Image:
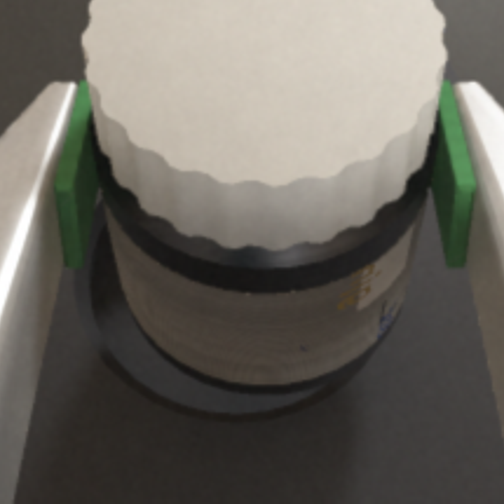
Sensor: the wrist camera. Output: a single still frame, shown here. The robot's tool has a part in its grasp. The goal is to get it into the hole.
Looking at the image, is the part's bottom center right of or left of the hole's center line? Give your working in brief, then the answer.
Bottom at [265, 272], hole at [234, 272]
Gap along the axis ≈ 8.3 mm
Pushed straight in, it lands at [262, 297]
Its miss has a component of 29.7 px right
Scale that way ≈ 7.16 px/mm
Offset = 29.7 / 7.16 = 4.1 mm
=> Right
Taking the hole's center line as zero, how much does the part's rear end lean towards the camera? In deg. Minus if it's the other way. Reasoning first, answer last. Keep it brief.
Bottom at [265, 272]
50 mm back along its center line: [264, 38]
If it were straight, that would be at [286, 54]
The difference has a component of 15.1 px farther from the camera
At about 8.1 px/mm, that's 15.1 / 8.1 = 1.9 mm
Its rear end leans asin(1.9 / 50) = 2° that way, so its bottom points closer to the camera
=> -2
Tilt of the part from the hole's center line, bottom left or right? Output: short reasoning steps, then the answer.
Bottom at [265, 272]
50 mm back along its center line: [264, 38]
If it were straight, that would be at [286, 54]
The difference has a component of 22.8 px left
At about 10.21 px/mm, that's 22.8 / 10.21 = 2.2 mm
Its rear end leans asin(2.2 / 50) = 3° that way, so its bottom points right
=> Right
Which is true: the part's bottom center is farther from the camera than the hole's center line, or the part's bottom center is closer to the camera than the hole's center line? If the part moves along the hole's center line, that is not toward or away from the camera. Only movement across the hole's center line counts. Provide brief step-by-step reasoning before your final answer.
Bottom at [265, 272], hole at [234, 272]
Gap along the axis ≈ 8.3 mm
Pushed straight in, it lands at [262, 297]
Its miss has a component of 22.5 px closer to the camera
Scale that way ≈ 6.3 px/mm
Offset = 22.5 / 6.3 = 3.6 mm
=> Closer
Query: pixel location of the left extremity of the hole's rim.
[89, 259]
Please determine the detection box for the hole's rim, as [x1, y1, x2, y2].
[88, 150, 381, 408]
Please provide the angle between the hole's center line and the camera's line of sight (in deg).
25
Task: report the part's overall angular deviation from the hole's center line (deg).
3
